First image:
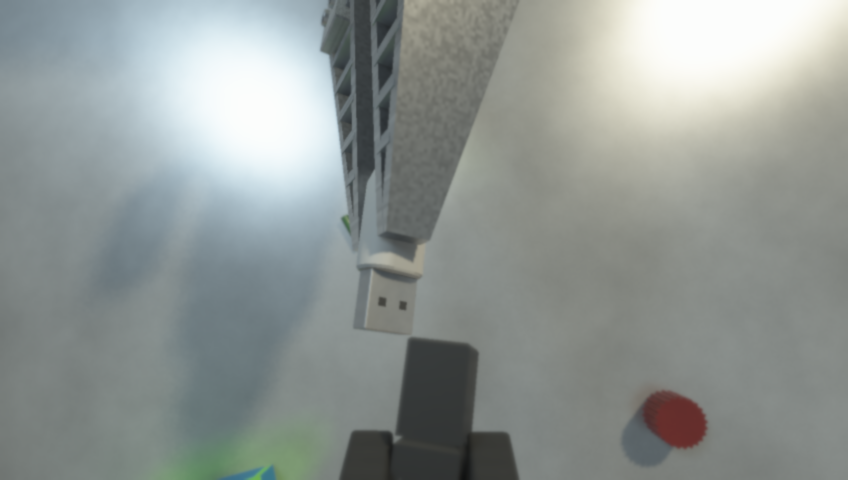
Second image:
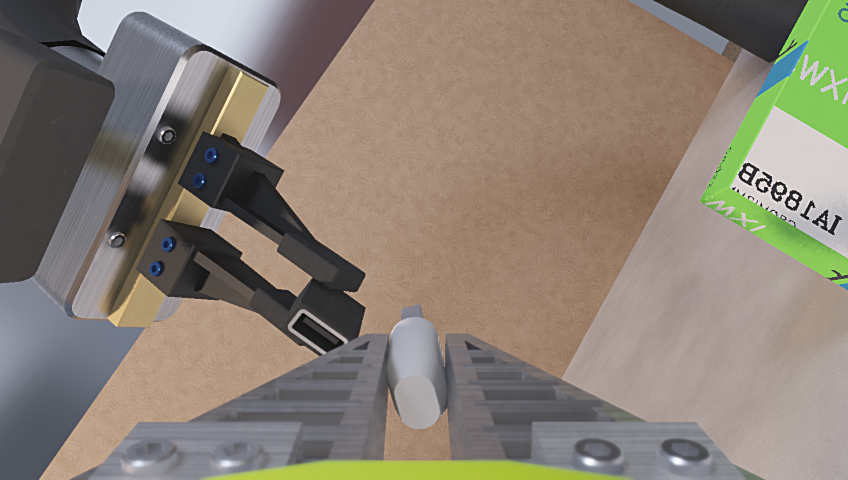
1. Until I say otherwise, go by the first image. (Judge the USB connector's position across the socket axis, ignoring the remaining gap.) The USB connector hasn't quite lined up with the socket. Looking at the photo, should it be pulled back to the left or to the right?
It should be pulled back to the right.
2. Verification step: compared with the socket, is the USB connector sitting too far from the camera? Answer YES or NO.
YES
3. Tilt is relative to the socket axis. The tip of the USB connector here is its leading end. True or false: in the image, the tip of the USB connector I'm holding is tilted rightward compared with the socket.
True
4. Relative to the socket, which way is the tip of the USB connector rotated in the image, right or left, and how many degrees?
Right, 2.1 degrees
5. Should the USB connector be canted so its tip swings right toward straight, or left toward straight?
Left
